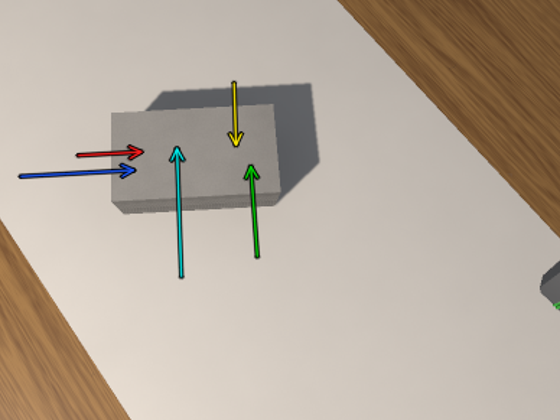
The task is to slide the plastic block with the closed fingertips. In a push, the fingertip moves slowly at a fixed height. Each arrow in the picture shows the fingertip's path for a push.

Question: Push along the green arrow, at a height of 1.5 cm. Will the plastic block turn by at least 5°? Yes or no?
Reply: Yes
